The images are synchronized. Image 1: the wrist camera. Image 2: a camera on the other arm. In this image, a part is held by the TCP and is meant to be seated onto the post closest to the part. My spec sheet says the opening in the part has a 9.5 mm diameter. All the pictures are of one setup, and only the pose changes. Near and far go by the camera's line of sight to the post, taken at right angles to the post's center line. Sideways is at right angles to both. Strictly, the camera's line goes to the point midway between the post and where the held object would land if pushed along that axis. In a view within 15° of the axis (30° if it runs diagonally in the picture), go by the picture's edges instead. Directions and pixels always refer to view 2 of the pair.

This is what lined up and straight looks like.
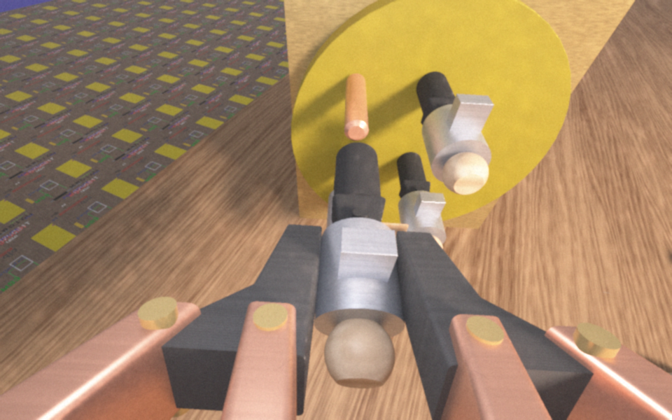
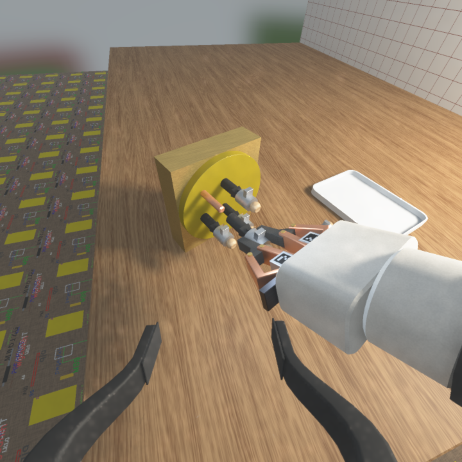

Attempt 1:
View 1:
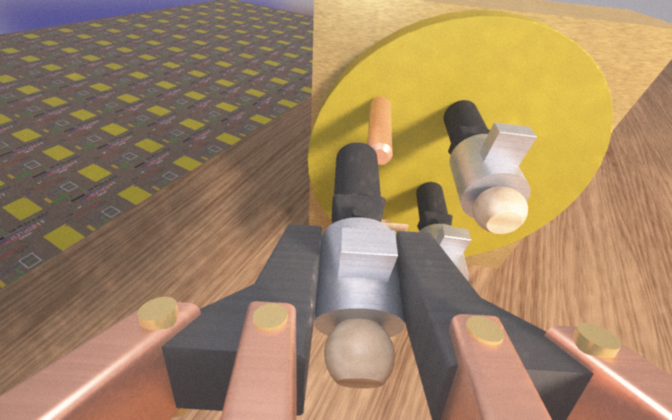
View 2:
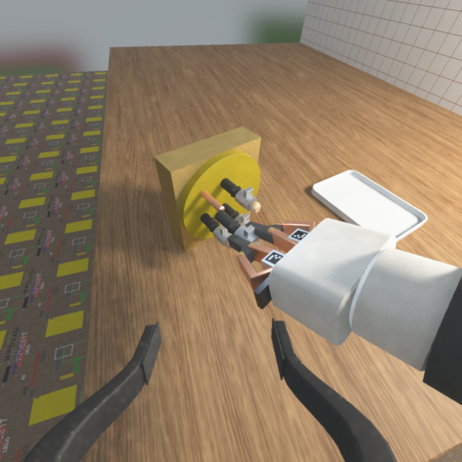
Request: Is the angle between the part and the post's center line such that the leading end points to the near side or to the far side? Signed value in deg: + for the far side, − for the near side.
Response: -6
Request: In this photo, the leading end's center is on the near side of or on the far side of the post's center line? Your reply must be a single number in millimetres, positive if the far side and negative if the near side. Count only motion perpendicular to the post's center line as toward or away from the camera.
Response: -4.0
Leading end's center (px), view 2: [219, 214]
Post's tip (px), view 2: [222, 210]

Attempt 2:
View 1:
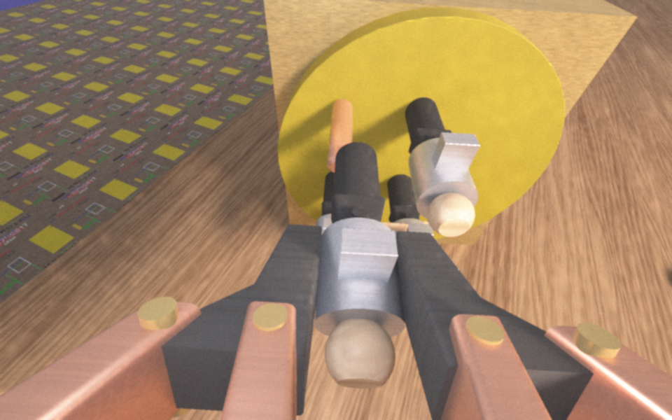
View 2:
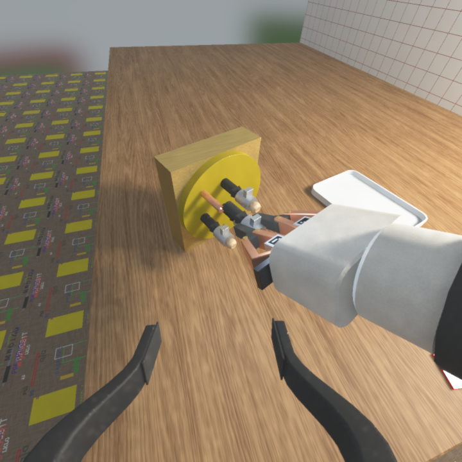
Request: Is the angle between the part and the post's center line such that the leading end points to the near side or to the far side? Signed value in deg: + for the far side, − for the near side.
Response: 0
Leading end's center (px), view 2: [227, 205]
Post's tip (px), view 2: [222, 210]
